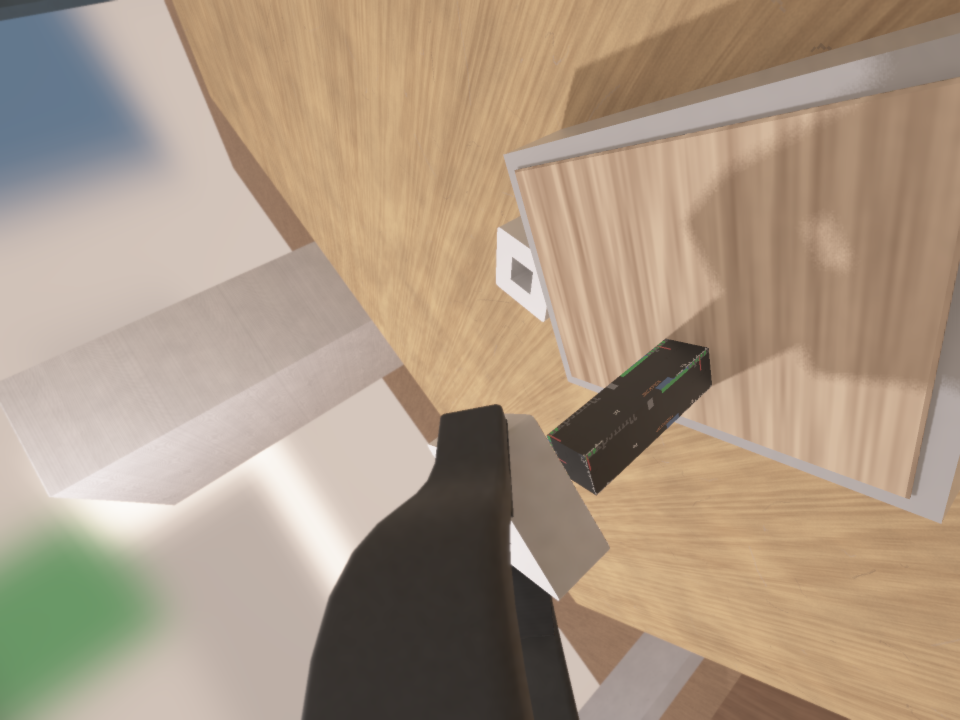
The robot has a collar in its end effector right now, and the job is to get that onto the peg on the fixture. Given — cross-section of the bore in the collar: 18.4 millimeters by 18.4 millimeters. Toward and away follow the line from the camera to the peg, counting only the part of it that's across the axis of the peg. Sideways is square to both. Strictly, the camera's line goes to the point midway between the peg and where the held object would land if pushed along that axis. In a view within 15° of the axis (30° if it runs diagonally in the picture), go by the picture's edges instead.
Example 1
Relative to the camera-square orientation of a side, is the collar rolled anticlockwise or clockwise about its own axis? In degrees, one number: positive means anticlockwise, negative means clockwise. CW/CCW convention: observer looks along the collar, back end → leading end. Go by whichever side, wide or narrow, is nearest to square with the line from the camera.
-24
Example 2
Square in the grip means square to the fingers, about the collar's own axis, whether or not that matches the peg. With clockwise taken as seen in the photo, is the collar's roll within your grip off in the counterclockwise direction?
Yes
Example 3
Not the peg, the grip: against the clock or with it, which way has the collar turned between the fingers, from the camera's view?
against
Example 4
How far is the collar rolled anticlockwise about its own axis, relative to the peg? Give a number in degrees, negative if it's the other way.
+22
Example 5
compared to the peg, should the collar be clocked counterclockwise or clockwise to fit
clockwise
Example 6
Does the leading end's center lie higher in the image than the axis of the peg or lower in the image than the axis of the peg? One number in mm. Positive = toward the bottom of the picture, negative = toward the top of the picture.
-6.1
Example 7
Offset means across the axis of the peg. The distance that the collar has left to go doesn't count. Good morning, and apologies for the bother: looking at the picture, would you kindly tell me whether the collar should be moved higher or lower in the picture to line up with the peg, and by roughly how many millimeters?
Lower, by 6.1 mm
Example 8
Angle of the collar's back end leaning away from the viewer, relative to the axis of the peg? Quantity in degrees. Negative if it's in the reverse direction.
0
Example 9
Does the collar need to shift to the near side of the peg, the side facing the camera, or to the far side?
near
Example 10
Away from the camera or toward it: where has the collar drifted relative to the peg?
Away from it
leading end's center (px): (533, 471)
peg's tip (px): (570, 464)
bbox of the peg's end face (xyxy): [546, 435, 596, 495]
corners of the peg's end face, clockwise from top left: (546, 435), (585, 456), (596, 495), (558, 471)
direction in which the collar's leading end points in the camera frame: [0.78, -0.51, 0.37]
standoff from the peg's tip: 11.3 mm
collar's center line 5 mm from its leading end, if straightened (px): (522, 481)
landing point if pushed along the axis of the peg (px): (557, 451)
